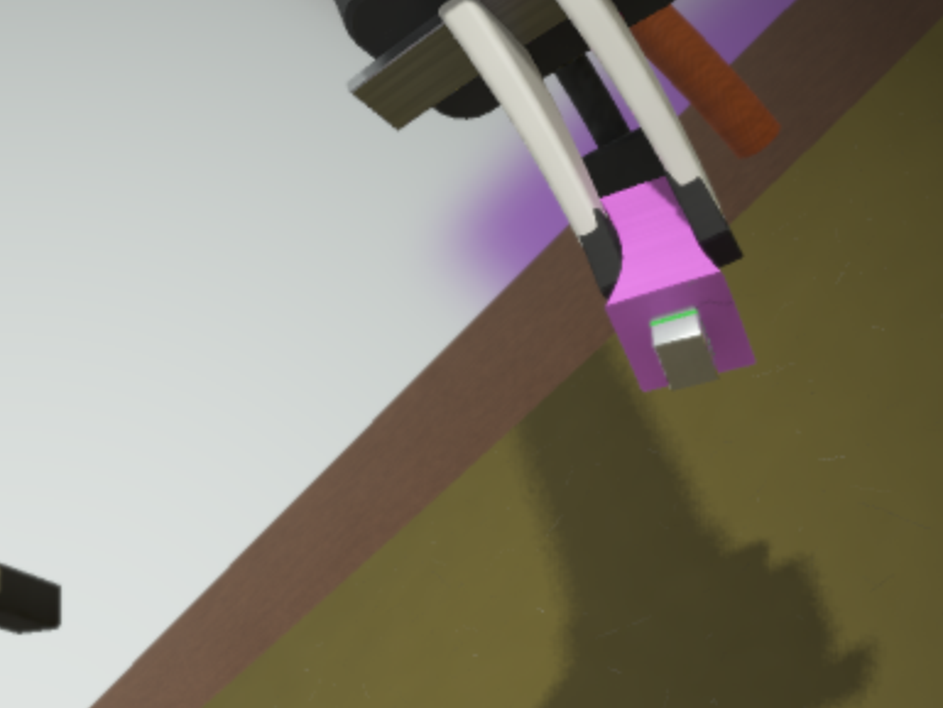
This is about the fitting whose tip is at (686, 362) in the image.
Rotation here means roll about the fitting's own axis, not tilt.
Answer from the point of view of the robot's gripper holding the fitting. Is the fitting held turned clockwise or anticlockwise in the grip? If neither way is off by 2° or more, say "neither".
Anticlockwise
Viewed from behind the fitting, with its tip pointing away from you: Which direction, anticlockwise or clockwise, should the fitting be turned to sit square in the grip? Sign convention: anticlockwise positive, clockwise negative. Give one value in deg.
-7
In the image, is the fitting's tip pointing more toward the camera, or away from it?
Toward
